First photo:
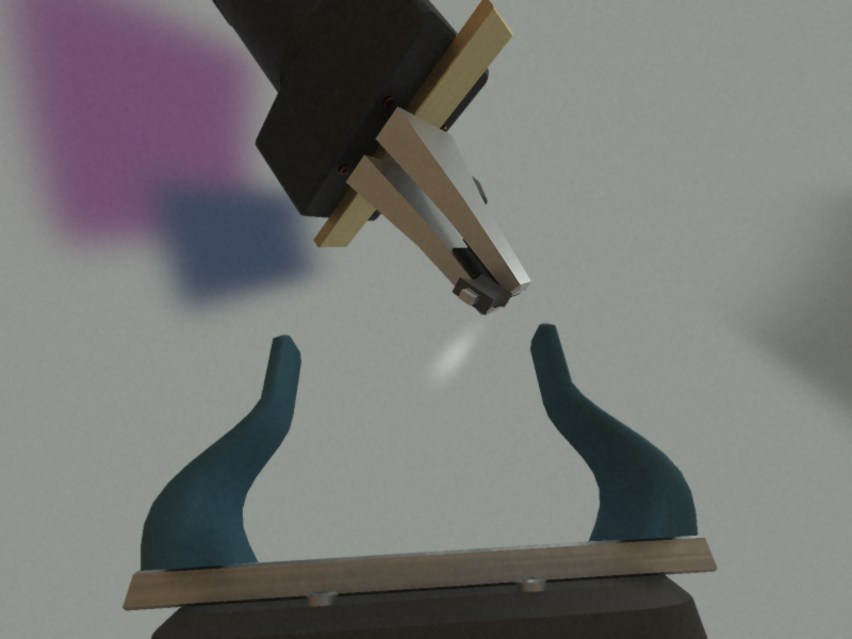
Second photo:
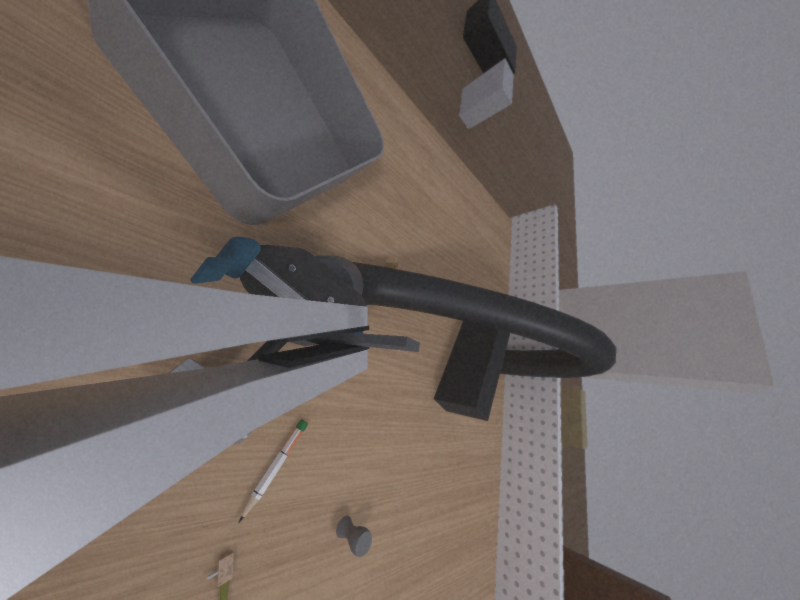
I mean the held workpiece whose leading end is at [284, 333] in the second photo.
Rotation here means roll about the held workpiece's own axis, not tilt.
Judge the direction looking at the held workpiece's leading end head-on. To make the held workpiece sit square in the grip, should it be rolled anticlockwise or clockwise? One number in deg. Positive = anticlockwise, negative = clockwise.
-21
